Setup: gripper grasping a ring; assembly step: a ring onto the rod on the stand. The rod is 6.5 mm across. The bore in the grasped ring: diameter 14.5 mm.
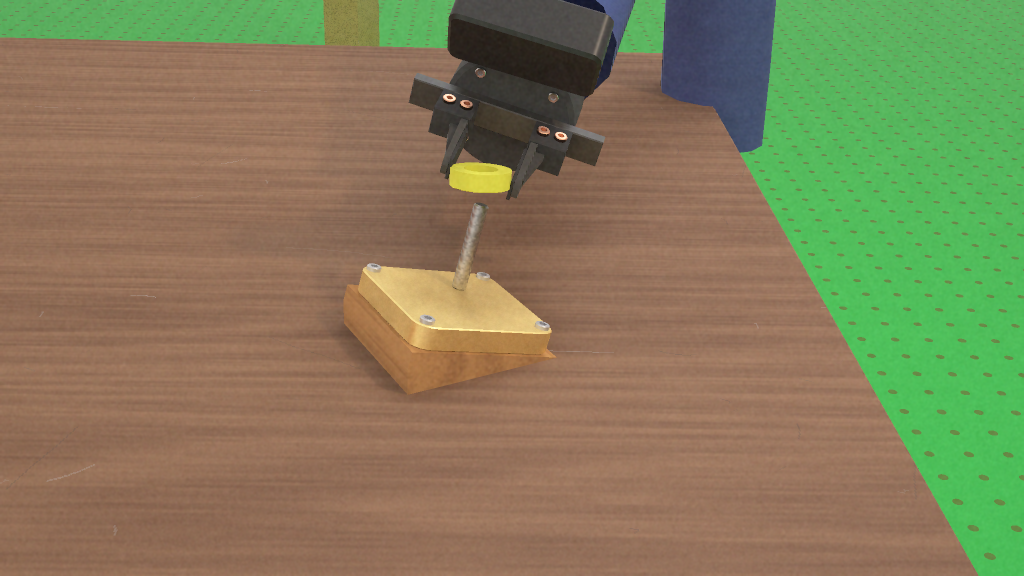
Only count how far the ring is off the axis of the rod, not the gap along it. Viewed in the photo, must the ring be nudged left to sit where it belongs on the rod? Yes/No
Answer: No
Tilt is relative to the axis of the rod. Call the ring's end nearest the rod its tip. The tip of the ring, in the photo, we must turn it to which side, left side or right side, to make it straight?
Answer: left
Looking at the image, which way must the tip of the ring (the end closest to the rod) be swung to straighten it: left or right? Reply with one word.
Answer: left
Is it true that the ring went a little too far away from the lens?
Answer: No
